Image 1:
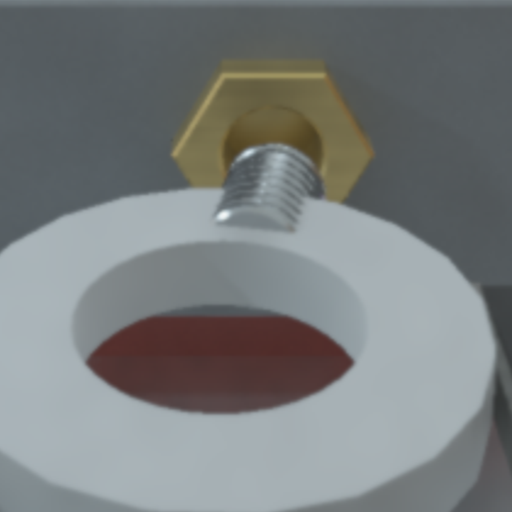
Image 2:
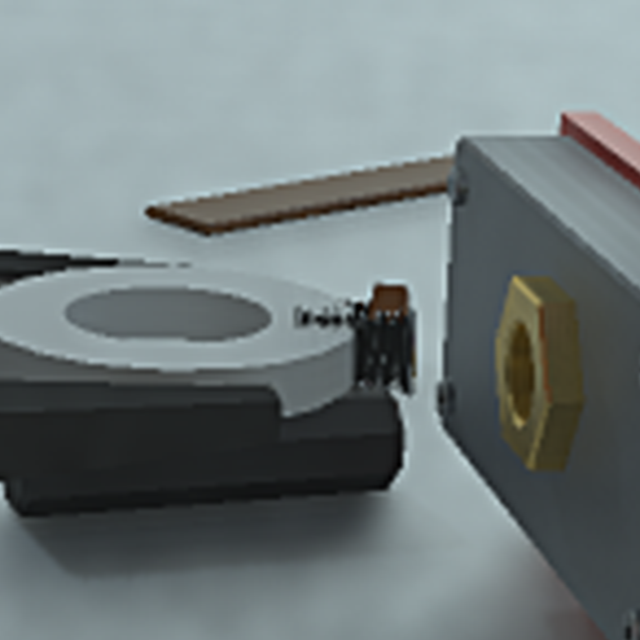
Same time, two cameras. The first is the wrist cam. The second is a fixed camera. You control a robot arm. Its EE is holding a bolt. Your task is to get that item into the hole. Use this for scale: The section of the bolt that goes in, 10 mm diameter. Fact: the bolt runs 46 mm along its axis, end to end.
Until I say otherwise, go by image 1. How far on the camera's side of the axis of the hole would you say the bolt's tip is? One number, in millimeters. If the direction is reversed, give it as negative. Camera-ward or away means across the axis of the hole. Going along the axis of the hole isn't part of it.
2
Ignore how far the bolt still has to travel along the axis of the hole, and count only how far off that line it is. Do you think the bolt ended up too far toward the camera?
Yes
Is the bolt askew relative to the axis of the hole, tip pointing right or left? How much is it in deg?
right, 12°
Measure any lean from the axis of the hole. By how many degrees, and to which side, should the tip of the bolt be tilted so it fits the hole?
12° to the left
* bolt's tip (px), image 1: (276,189)
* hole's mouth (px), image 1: (273,157)
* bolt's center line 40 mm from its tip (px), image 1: (176,478)
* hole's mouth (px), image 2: (519,372)
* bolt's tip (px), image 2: (414,352)
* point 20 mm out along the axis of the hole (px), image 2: (337,375)
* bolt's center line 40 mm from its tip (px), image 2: (38,336)
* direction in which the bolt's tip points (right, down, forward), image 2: [1.00, 0.04, 0.00]
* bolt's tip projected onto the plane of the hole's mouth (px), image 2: (520,350)
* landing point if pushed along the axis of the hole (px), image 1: (271,136)
